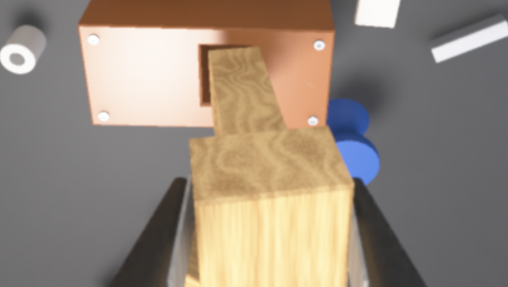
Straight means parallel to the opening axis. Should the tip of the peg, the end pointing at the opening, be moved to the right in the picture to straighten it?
Yes
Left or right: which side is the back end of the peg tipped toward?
Right
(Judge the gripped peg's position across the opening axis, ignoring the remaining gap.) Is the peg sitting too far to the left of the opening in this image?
No
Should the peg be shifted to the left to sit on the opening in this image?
Yes
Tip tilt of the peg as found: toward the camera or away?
As found, the tip is tilted 6° away from the camera.
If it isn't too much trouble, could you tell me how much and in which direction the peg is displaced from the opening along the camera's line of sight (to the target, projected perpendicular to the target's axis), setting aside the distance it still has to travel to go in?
5.1 mm toward the camera
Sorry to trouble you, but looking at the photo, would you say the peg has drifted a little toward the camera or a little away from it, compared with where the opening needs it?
toward
